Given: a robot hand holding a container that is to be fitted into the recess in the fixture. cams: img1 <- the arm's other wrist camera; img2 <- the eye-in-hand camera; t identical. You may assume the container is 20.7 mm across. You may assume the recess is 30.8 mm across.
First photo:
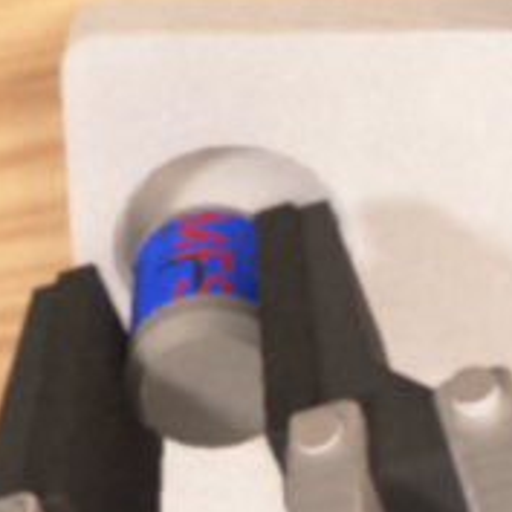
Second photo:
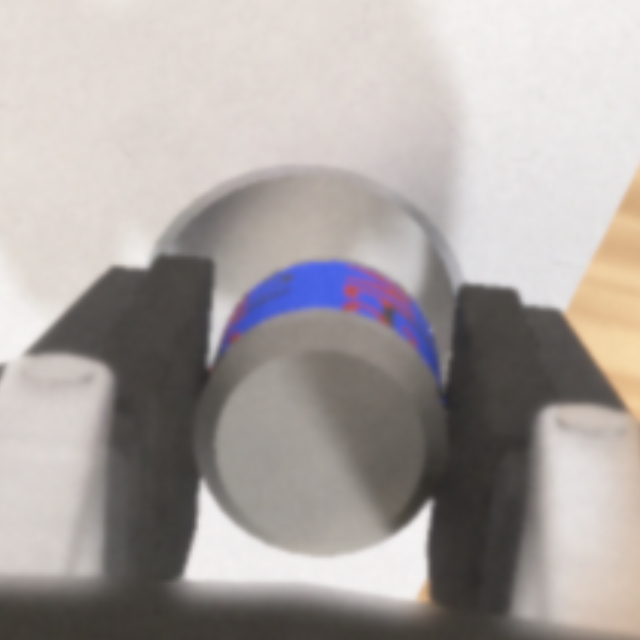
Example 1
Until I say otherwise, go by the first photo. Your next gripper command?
It's lined up and straight, so guide it straight in.
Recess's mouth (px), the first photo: (233, 248)
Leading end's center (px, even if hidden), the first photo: (210, 259)
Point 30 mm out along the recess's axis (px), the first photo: (234, 413)
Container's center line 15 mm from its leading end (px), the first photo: (211, 336)
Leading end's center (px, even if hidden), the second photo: (328, 358)
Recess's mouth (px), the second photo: (301, 333)
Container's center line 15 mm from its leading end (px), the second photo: (323, 410)
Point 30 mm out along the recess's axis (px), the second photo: (289, 443)
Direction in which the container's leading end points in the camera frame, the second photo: [0.02, -0.33, 0.94]
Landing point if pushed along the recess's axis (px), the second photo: (329, 349)
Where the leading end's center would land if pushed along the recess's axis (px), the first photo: (211, 246)
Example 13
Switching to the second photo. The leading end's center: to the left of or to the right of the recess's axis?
Right
